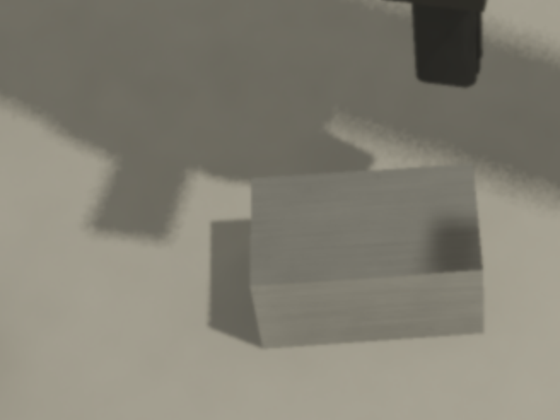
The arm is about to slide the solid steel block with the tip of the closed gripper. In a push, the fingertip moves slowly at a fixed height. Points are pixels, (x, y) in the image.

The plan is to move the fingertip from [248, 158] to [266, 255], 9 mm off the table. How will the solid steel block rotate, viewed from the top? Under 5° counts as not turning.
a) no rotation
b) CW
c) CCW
c
